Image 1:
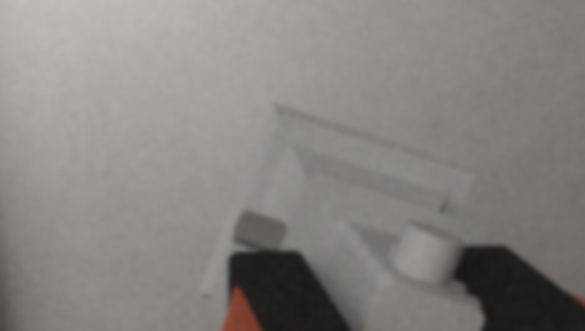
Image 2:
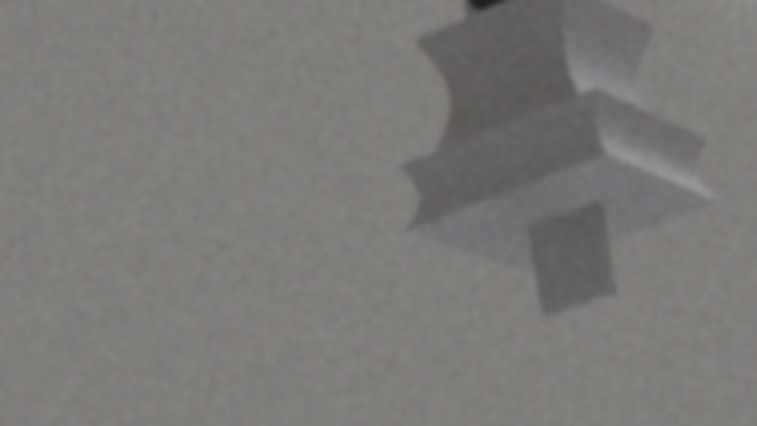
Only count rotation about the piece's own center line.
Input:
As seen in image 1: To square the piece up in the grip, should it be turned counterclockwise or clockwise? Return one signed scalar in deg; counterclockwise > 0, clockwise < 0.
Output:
20
